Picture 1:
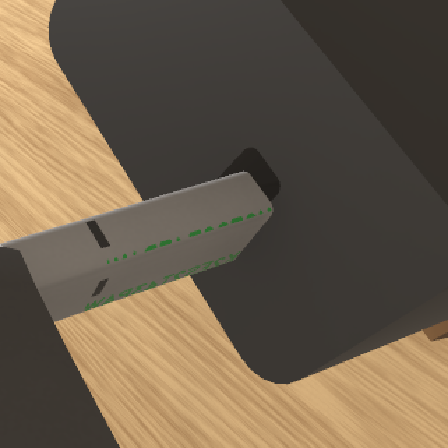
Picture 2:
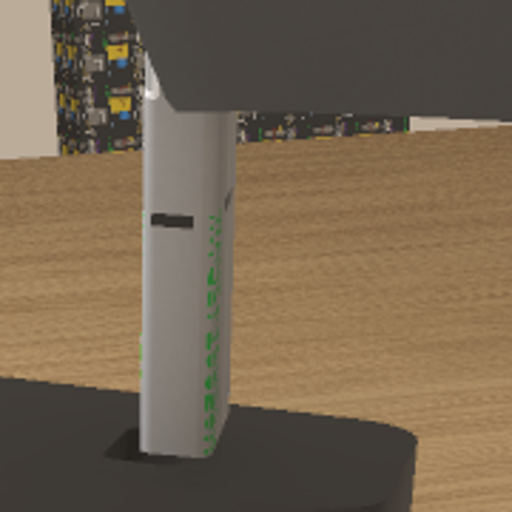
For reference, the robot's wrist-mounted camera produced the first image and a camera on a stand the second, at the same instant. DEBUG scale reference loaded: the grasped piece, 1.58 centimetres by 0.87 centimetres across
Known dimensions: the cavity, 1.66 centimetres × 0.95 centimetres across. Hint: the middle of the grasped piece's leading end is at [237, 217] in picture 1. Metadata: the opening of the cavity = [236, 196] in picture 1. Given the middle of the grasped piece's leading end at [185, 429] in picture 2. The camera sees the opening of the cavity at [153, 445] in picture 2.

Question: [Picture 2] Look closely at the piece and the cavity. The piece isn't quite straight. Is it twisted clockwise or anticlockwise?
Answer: anticlockwise

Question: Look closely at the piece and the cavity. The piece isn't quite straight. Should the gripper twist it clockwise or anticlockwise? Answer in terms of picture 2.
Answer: clockwise

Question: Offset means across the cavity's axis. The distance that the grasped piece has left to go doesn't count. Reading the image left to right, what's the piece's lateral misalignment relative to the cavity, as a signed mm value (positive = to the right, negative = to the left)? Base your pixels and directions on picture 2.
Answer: +3.7 mm

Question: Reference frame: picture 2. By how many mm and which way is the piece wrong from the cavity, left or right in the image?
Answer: 3.7 mm right

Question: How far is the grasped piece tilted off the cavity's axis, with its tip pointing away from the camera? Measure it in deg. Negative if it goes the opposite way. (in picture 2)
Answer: 10

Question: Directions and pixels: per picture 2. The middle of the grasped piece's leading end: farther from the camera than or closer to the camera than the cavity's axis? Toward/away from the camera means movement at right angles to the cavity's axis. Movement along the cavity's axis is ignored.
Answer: closer

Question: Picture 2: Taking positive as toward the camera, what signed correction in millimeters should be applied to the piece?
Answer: -0.9 mm

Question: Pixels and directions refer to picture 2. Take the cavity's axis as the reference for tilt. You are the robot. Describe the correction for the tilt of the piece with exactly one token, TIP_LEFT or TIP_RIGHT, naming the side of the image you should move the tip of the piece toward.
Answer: TIP_LEFT

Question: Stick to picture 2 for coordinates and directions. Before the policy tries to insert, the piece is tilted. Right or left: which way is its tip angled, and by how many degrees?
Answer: Right, 3 degrees

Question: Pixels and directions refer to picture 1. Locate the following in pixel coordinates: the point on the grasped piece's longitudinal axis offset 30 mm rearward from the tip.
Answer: [82, 267]

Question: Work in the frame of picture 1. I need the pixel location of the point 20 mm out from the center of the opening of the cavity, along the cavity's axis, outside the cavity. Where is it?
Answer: [148, 215]

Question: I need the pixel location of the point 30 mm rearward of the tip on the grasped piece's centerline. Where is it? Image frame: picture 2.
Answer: [190, 195]

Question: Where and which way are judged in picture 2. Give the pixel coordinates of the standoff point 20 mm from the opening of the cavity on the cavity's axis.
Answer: [164, 285]

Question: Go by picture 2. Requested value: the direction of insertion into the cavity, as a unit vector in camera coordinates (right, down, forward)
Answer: [-0.09, 0.96, 0.25]

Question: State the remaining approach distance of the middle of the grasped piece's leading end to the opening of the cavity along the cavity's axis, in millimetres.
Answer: 2.6 mm

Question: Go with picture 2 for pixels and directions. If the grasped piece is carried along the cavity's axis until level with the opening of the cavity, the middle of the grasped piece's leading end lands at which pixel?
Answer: [184, 449]

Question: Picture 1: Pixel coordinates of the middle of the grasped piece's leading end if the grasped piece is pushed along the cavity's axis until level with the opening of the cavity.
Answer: [248, 214]
